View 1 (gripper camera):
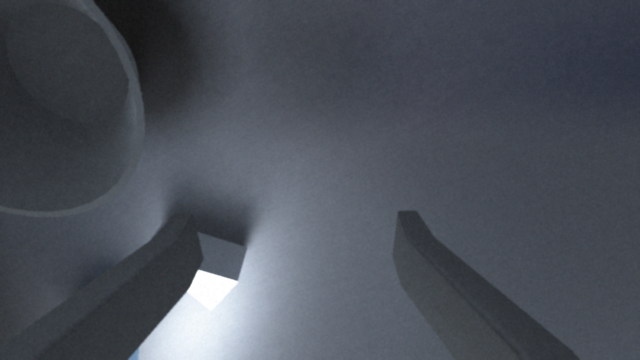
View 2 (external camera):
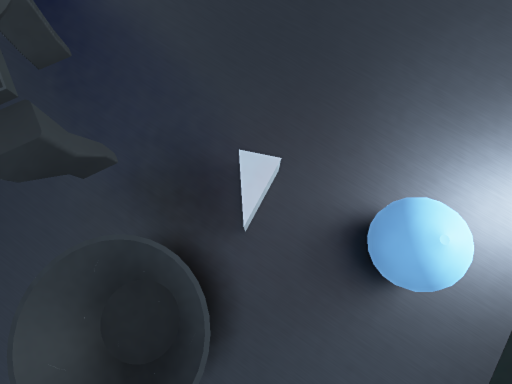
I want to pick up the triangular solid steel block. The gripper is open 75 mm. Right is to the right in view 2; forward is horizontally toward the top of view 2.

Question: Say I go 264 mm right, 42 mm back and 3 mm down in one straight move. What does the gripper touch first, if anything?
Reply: Nothing
